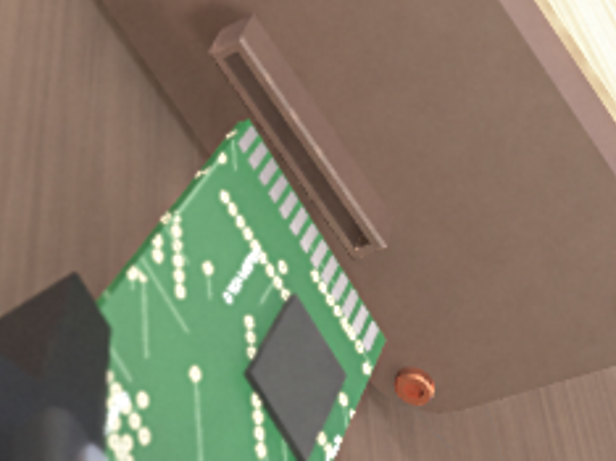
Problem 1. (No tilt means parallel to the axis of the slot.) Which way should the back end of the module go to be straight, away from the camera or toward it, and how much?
Toward the camera, 2 degrees.
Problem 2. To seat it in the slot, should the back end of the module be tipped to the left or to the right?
right
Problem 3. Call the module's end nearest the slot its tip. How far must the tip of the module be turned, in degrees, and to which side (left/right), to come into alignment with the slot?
9 degrees, left
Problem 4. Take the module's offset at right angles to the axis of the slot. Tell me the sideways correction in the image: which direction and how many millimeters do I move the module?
Left, 4.2 mm
